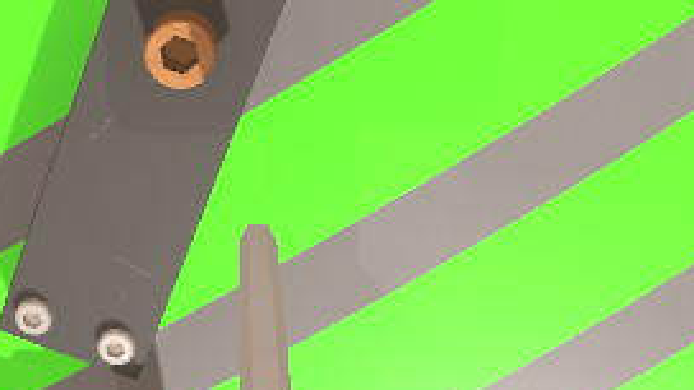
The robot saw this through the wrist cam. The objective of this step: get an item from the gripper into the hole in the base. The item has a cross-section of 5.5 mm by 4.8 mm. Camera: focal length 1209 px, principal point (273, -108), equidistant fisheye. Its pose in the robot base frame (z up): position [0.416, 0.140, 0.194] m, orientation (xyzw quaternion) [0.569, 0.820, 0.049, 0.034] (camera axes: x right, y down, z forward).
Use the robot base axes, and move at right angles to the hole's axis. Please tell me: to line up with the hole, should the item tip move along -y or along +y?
-y
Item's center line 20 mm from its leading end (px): (260, 293)

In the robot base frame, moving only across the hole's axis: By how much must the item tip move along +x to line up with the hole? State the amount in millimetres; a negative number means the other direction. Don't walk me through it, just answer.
-18
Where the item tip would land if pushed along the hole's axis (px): (258, 204)
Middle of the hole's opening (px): (179, 55)

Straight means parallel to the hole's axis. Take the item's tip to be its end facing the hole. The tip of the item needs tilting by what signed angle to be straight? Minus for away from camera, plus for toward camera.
+3°

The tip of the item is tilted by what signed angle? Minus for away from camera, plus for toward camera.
-3°
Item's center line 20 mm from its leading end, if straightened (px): (255, 300)

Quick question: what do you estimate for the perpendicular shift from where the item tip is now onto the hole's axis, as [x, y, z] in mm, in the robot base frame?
[-18.2, -19.3, 0.0]

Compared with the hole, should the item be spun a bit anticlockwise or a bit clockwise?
clockwise

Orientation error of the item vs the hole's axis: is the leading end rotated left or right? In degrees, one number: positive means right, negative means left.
-1

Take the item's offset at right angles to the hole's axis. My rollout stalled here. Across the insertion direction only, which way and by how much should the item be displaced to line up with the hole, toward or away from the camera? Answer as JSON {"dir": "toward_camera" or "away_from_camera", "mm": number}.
{"dir": "toward_camera", "mm": 22}

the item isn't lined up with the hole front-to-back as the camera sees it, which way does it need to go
forward, toward the camera
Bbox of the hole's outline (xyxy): [160, 35, 198, 74]
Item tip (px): (257, 239)

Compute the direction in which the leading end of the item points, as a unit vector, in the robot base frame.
[0.06, -0.01, -1.00]
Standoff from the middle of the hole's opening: 14 mm
